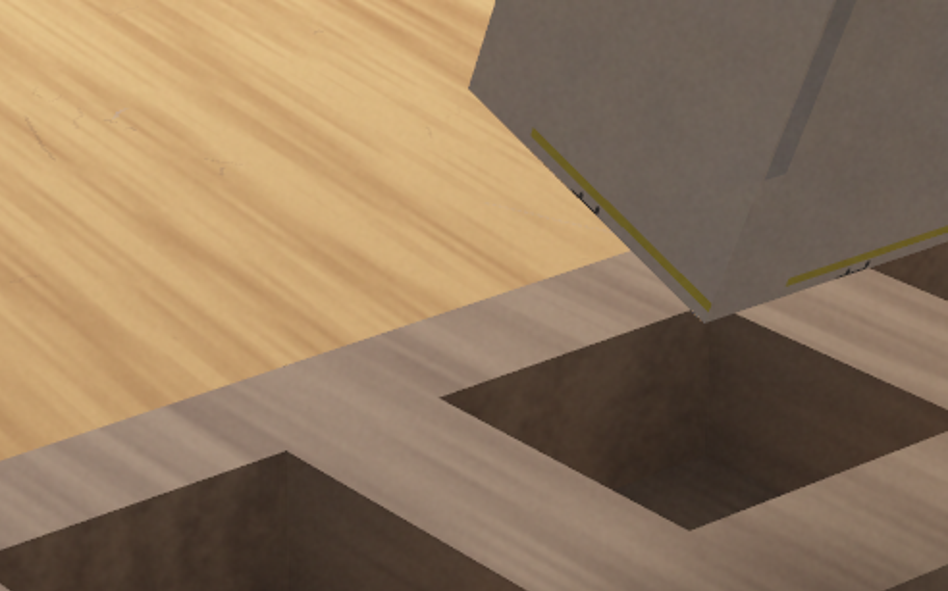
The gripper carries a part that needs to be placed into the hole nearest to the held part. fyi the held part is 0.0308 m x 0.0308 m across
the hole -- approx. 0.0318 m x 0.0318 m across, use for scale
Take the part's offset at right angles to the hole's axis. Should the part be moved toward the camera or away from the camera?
away from the camera

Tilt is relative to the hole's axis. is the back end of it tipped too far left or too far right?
right

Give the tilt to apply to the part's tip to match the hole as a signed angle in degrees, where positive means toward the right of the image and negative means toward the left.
+15°

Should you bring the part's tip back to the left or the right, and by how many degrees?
The right, 15°

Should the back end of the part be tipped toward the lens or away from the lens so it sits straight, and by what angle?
Away from the lens, 15°

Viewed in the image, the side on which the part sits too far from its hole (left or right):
Right
